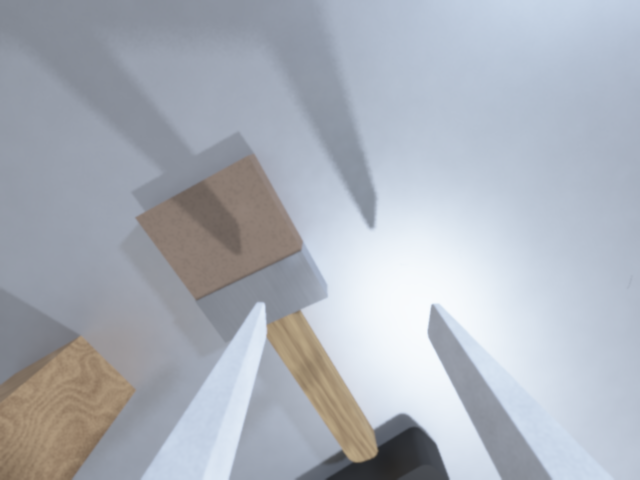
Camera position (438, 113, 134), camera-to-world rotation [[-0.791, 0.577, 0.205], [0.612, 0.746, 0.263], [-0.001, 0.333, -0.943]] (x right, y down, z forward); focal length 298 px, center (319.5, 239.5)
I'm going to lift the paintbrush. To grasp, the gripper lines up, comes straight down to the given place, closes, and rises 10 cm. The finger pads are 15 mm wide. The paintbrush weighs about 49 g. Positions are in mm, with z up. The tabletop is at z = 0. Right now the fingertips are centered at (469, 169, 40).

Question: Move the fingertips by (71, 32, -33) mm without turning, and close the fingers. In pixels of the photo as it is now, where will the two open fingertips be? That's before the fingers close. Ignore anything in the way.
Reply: (217, 391) and (326, 391)

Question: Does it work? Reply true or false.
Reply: false
